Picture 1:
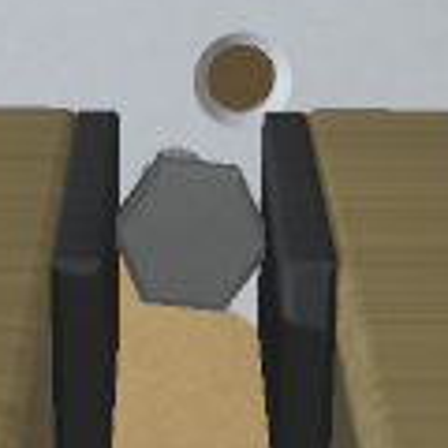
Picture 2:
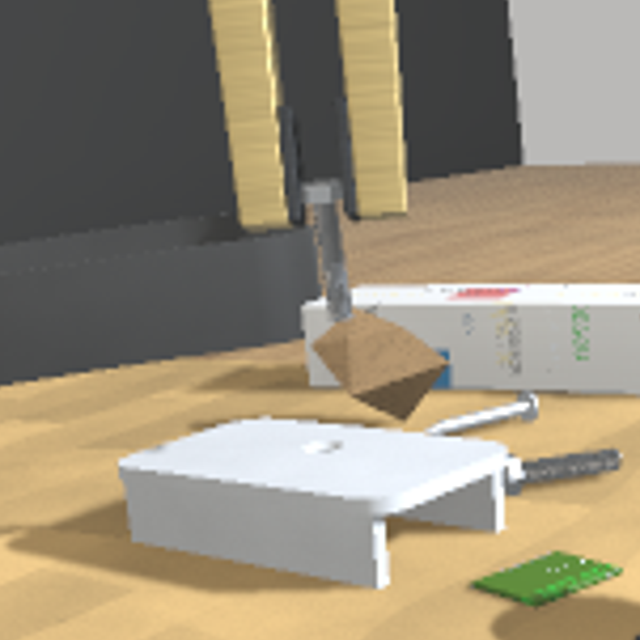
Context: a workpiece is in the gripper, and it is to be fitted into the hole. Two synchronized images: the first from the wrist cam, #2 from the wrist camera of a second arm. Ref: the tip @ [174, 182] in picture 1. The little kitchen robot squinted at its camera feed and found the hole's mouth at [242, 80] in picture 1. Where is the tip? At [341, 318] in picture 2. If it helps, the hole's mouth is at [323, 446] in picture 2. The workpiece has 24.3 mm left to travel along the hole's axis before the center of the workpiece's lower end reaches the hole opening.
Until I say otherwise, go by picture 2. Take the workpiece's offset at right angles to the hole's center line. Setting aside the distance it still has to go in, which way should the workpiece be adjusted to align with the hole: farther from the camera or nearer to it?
Nearer
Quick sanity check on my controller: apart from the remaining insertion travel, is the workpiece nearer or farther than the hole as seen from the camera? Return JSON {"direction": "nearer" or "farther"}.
{"direction": "farther"}
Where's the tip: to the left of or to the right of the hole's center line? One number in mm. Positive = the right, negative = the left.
5.8
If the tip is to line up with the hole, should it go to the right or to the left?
Left
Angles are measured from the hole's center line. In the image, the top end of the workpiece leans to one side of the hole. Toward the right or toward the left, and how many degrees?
Toward the left, 2°
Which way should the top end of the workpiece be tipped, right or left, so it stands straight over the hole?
It should be tipped right.
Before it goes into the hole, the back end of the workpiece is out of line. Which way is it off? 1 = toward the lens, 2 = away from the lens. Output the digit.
1
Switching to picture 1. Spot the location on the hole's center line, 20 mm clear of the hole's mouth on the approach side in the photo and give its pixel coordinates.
[253, 121]
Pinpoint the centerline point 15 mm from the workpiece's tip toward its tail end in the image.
[183, 210]
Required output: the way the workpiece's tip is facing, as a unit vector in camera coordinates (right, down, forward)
[-0.04, -0.12, 0.99]
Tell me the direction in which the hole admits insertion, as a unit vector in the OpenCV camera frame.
[-0.01, -0.21, 0.98]
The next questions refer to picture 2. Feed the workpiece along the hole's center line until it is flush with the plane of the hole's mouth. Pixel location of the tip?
[353, 440]
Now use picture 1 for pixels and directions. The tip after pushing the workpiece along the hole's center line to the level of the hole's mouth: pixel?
[174, 122]
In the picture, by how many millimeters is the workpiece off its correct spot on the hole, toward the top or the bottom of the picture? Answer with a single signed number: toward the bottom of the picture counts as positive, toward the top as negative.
+3.5 mm
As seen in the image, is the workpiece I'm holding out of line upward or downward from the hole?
downward
